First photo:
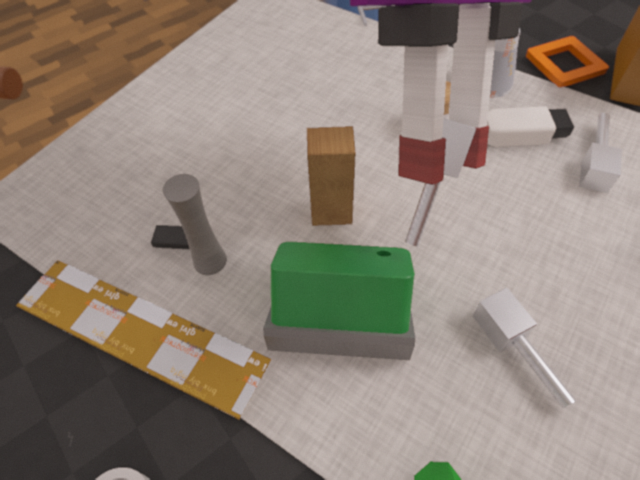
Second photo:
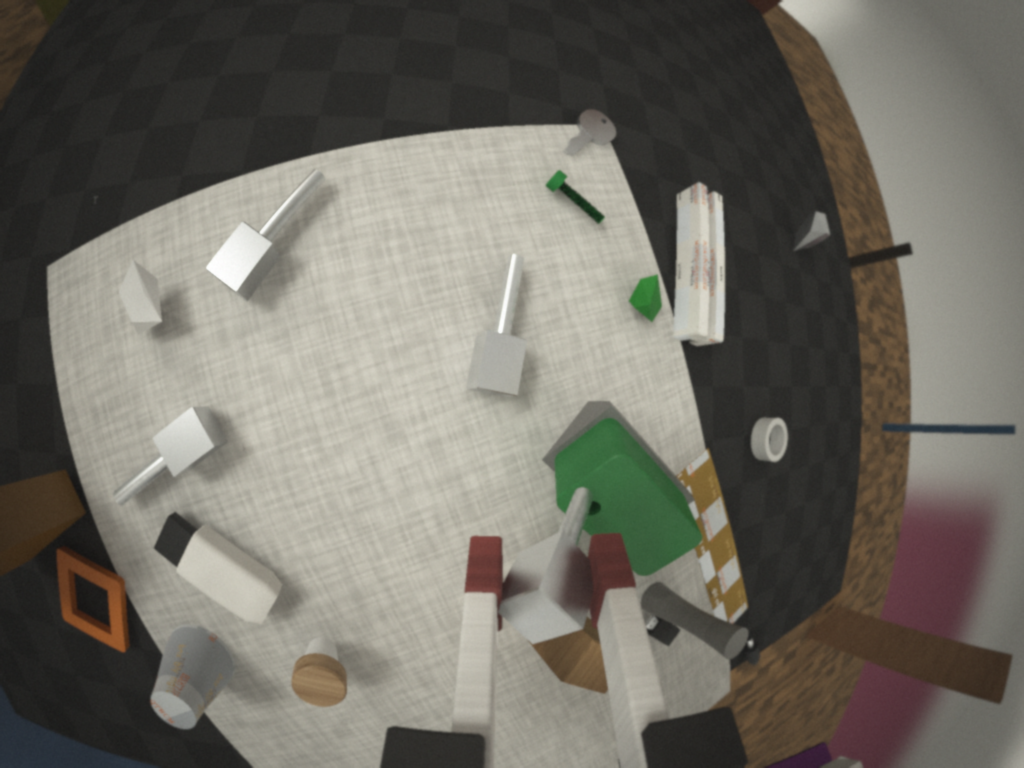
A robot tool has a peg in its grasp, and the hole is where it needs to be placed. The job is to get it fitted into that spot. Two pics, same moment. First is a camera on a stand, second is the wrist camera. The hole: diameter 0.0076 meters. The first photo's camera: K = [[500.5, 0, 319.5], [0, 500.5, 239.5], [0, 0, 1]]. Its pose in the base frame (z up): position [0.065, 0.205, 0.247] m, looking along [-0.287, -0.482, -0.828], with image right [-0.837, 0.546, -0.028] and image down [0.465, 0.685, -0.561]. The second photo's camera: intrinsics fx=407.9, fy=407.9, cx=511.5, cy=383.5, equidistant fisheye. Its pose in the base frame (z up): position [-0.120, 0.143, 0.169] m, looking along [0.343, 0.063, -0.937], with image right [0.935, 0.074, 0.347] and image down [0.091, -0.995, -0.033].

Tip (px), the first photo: x=411, y=243
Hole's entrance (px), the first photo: x=383, y=253
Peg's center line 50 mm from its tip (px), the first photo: x=446, y=144
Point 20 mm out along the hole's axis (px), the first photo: x=386, y=216
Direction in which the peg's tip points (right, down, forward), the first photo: [-0.28, 0.93, 0.24]
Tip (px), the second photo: x=583, y=495
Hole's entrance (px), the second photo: x=591, y=508
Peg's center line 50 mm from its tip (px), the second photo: x=546, y=591
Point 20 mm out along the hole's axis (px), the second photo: x=596, y=542
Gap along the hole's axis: 8.3 mm
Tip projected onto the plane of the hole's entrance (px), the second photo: x=581, y=482
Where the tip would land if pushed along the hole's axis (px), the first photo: x=410, y=259
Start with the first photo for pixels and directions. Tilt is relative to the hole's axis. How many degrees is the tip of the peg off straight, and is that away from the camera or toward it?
10°, toward the camera
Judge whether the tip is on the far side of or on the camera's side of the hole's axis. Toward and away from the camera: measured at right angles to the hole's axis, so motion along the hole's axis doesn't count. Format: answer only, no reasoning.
Camera's side
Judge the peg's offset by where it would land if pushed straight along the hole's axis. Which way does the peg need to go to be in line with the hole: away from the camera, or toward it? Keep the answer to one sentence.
It needs to go away from the camera.
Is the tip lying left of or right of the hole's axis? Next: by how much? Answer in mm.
Right, 13.3 mm
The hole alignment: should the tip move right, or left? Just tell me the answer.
Left
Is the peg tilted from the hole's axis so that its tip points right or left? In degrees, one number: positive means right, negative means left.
-13
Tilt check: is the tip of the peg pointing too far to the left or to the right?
left
